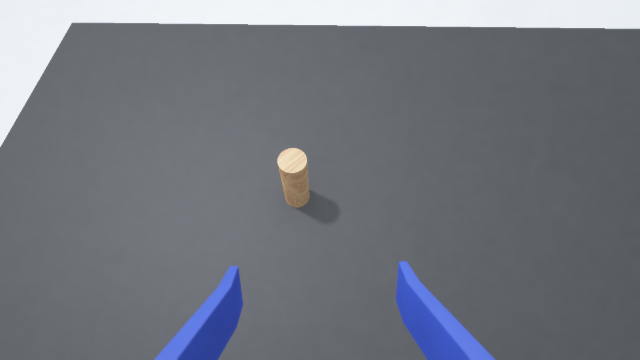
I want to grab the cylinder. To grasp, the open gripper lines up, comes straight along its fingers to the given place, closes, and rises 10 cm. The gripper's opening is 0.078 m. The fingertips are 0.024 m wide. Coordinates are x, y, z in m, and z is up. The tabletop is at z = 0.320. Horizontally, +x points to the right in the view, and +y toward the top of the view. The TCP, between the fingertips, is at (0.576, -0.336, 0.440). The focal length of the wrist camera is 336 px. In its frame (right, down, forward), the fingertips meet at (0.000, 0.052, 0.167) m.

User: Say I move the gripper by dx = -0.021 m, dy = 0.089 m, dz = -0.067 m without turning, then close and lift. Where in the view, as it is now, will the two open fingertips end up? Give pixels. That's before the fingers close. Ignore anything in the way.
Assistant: (244, 189) and (342, 186)

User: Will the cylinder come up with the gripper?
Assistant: No.

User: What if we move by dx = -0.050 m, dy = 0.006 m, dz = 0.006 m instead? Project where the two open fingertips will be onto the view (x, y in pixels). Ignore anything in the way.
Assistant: (138, 269) and (297, 265)

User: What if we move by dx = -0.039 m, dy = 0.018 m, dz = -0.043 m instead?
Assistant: (196, 270) and (319, 266)
